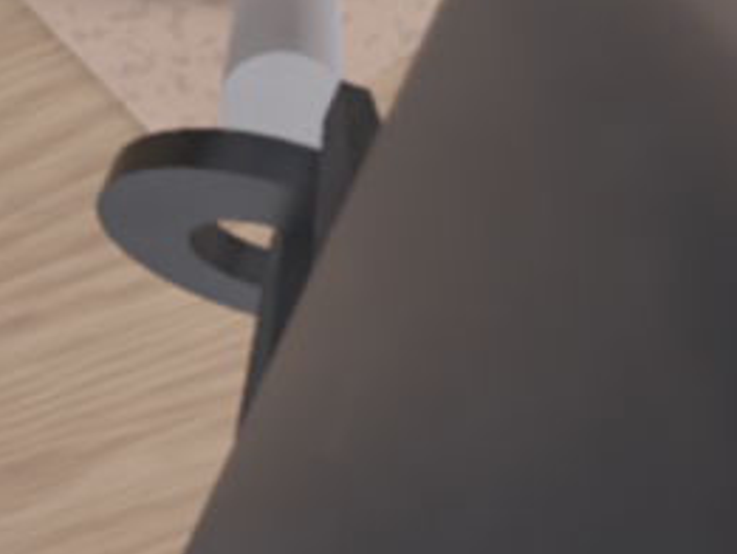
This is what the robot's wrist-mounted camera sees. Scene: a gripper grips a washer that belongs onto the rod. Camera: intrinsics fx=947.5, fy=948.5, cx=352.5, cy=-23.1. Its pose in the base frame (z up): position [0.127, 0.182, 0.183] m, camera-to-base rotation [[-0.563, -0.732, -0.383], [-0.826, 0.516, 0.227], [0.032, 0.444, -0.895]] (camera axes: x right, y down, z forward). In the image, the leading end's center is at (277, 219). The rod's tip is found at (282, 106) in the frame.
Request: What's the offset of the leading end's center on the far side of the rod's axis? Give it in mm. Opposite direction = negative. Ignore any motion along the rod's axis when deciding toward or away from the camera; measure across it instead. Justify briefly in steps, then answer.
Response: Leading end at (277, 219), rod at (282, 106)
Gap along the axis ≈ 27.2 mm
Pushed straight on, it lands at (283, 107)
Its miss has a component of 0.5 px farther from the camera
Scale that way ≈ 5.11 px/mm
Offset = 0.5 / 5.11 = 0.1 mm
Final answer: 0.1

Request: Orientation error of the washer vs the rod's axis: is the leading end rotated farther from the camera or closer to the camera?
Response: closer

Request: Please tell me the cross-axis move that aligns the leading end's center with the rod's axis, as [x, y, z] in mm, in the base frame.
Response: [0.3, 0.2, 0.0]

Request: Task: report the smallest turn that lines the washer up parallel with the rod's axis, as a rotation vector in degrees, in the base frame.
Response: [26, 11, 0]

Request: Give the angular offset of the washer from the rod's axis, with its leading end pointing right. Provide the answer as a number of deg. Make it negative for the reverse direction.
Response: 12

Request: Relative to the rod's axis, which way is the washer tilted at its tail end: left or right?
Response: left

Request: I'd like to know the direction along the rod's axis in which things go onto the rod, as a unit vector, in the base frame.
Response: [0.00, 0.00, -1.00]
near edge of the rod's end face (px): (285, 52)
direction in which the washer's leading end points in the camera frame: [0.22, -0.76, 0.62]
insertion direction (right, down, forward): [-0.03, -0.44, 0.90]
